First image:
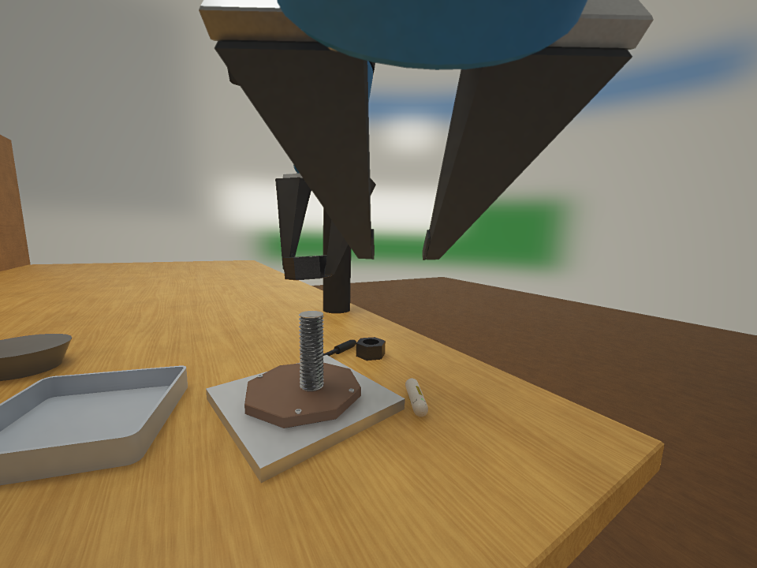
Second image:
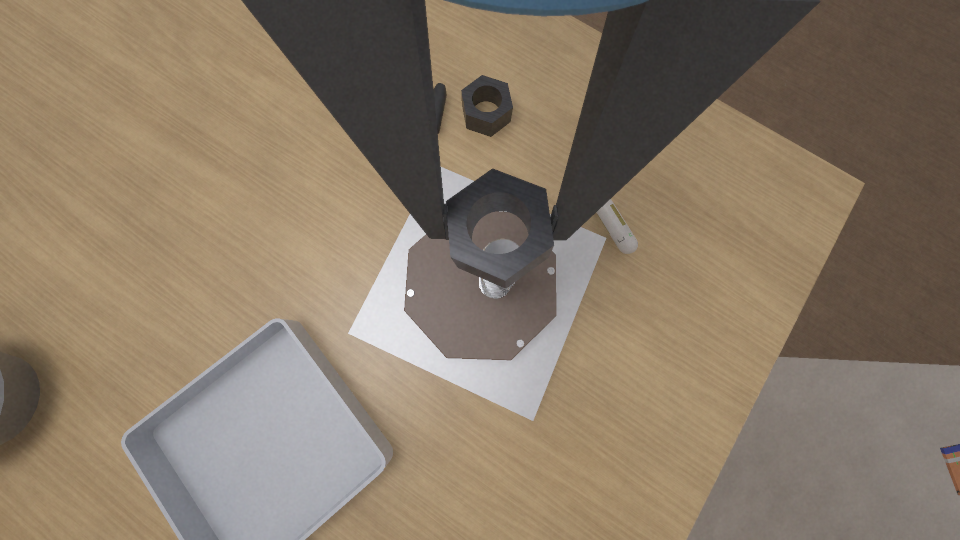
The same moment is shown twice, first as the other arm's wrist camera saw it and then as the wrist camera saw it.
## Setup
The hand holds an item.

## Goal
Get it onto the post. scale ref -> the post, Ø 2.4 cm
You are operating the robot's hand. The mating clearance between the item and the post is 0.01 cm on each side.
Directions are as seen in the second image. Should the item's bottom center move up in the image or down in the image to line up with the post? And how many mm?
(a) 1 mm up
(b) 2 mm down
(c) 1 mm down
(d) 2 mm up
b
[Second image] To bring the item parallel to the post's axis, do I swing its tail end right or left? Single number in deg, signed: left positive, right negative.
-5
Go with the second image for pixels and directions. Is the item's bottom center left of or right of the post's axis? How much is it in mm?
4 mm left
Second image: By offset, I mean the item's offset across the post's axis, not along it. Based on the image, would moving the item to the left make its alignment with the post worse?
Yes
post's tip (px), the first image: (311, 313)
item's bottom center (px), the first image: (308, 277)
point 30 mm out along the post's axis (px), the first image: (311, 282)
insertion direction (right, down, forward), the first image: [-0.03, 0.99, 0.16]
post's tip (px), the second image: (503, 259)
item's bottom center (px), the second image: (500, 237)
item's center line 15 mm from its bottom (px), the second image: (499, 227)
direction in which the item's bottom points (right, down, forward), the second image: [0.08, 0.19, 0.98]
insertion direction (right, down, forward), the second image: [-0.01, 0.19, 0.98]
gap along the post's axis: 35 mm
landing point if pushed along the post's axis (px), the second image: (495, 256)
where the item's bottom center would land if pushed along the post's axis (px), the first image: (309, 312)
